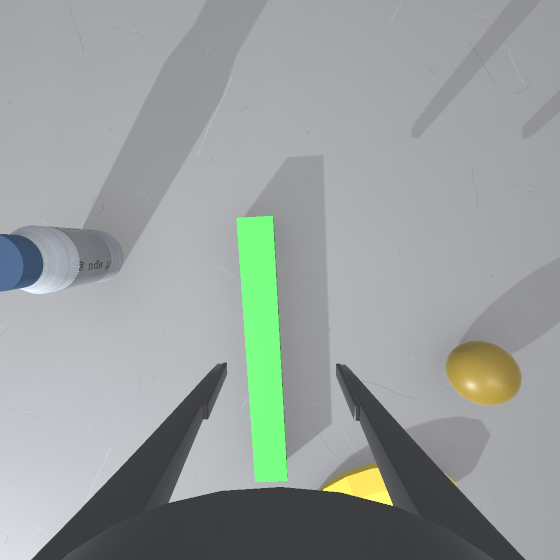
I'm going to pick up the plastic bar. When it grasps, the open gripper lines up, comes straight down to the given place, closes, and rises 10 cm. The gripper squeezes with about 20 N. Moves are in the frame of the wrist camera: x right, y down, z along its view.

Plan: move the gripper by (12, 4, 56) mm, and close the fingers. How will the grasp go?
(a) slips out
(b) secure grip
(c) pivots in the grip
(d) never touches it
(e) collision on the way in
e

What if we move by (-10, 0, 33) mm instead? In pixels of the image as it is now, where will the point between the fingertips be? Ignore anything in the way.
(265, 352)

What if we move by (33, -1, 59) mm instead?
(324, 342)

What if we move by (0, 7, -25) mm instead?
(281, 402)

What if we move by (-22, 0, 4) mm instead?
(241, 366)
